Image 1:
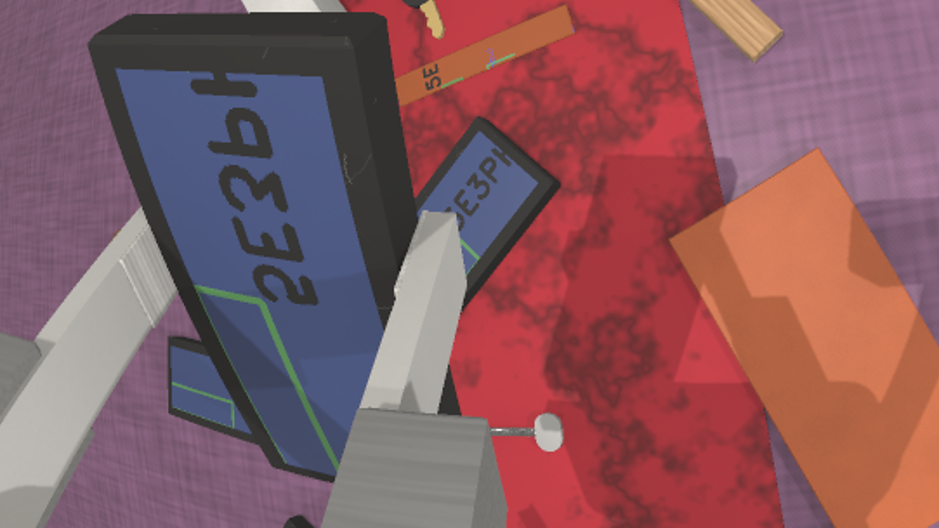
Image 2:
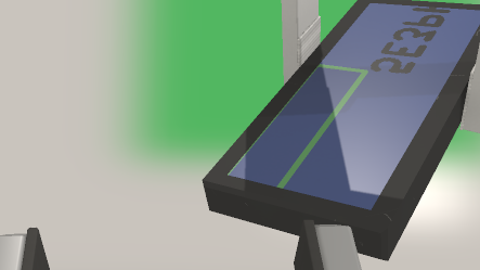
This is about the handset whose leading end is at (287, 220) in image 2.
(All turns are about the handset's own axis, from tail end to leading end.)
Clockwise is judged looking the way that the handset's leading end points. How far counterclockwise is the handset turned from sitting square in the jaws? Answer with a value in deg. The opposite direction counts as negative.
-5
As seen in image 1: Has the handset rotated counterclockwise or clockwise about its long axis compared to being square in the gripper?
Clockwise
